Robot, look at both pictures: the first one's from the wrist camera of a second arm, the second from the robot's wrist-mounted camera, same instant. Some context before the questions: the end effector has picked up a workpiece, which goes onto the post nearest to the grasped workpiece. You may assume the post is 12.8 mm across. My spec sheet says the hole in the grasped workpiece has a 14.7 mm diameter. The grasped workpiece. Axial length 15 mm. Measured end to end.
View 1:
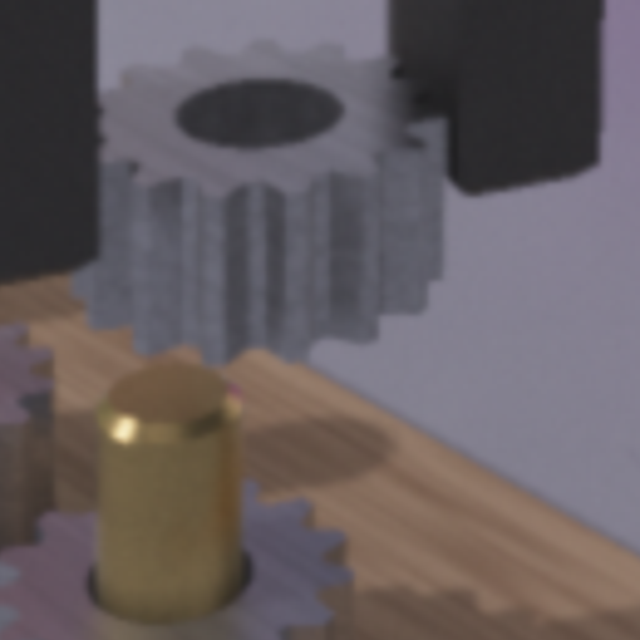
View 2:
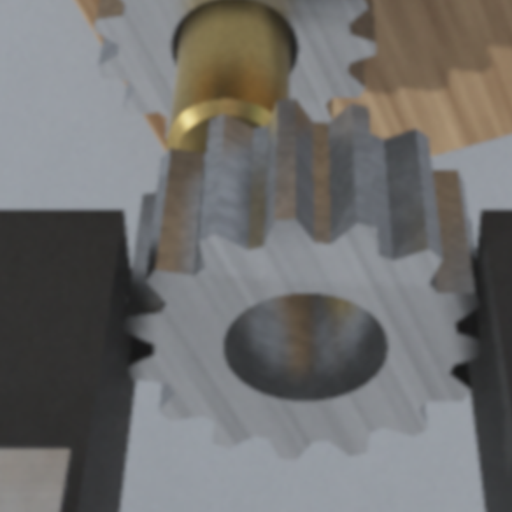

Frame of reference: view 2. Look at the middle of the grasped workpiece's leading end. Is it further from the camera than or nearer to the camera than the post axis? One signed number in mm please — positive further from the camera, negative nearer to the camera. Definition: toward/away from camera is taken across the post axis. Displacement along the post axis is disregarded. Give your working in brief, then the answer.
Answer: View 2: leading end at (305, 225), post at (227, 153)
View 1: leading end at (259, 274), post at (169, 393)
Let g be the gap along the axis, d the offset away from view 2's camera, and s the offset to the right in view 2
s ≈ 8.1 mm
In view 2 it looks 6.5 mm out along the axis: 0.68 g + 0.74 d - 0.03 s = 6.5
In view 1 it looks 9.4 mm out along the axis: 0.87 g - 0.47 d + 0.11 s = 9.4
Solving: g = 9.8 mm, d = 0.1 mm
=> 0.1
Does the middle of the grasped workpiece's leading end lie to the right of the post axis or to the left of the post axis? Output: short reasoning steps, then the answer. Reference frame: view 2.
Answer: Leading end at (305, 225), post at (227, 153)
Gap along the axis ≈ 9.9 mm
Pushed straight on, it lands at (305, 156)
Its miss has a component of 77.4 px to the right
Scale that way ≈ 9.6 px/mm
Offset = 77.4 / 9.6 = 8.1 mm
=> right
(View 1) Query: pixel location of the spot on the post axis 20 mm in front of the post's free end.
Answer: (167, 180)
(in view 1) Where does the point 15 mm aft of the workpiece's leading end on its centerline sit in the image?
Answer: (259, 115)
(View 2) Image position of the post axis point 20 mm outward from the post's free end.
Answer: (217, 301)
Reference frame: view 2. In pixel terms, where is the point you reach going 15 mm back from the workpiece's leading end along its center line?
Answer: (305, 347)
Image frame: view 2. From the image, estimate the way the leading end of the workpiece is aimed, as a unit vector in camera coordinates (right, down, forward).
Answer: [0.00, -0.58, 0.81]
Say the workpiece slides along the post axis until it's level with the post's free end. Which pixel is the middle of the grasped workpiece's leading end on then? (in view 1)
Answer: (259, 376)
